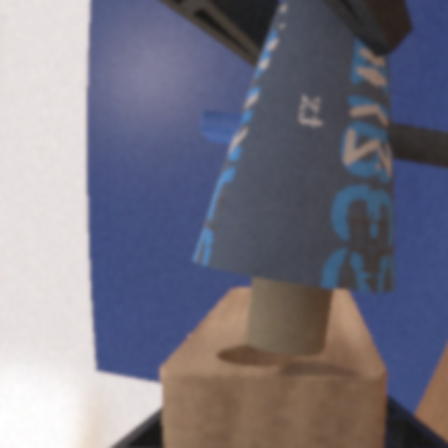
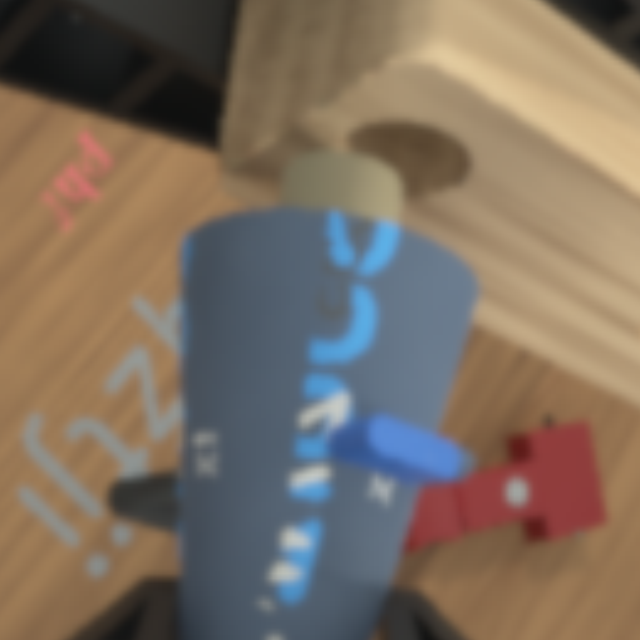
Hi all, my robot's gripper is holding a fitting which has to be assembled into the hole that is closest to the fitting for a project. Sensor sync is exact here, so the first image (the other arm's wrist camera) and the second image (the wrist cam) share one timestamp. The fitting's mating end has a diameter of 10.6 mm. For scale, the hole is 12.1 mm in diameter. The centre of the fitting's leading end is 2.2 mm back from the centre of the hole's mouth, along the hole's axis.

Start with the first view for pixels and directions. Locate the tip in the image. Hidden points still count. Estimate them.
[283, 346]
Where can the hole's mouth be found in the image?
[261, 354]
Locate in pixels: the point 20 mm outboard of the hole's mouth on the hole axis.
[262, 207]
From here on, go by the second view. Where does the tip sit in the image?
[343, 177]
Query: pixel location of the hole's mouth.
[401, 162]
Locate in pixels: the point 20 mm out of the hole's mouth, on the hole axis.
[389, 361]
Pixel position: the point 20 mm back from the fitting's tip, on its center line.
[311, 390]
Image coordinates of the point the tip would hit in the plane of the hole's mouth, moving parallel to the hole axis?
[345, 157]
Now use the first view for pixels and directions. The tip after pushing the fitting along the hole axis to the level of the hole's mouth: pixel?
[283, 362]
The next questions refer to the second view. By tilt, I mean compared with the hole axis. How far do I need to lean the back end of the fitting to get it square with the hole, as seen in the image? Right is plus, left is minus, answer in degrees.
3°
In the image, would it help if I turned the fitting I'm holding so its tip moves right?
No
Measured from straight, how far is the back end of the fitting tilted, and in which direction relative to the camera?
7°, away from the camera
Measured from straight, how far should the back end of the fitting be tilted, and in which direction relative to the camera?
7°, toward the camera
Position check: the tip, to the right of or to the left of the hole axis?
Left
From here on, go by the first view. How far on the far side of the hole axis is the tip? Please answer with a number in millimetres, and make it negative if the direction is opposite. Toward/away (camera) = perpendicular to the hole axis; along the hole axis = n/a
-4
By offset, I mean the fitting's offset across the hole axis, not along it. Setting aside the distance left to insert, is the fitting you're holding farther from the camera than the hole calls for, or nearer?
Nearer
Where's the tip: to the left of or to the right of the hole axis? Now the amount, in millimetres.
3 mm right
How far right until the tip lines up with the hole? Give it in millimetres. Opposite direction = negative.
-3
